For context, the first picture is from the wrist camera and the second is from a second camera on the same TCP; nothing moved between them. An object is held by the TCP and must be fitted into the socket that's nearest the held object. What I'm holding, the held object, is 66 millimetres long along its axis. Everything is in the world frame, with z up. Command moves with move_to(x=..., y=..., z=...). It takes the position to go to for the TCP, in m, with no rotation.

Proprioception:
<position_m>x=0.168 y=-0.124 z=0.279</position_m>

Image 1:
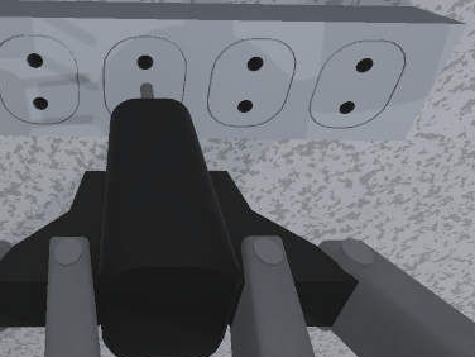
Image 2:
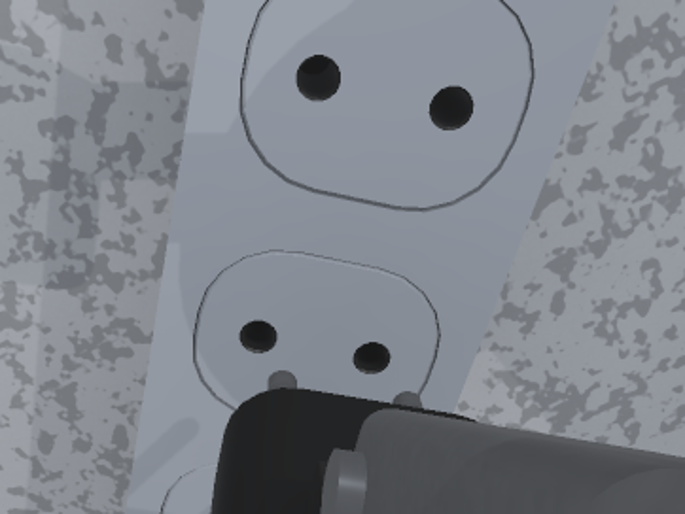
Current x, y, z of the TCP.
x=0.168 y=-0.124 z=0.279
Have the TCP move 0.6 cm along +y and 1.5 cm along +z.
move_to(x=0.168, y=-0.118, z=0.294)
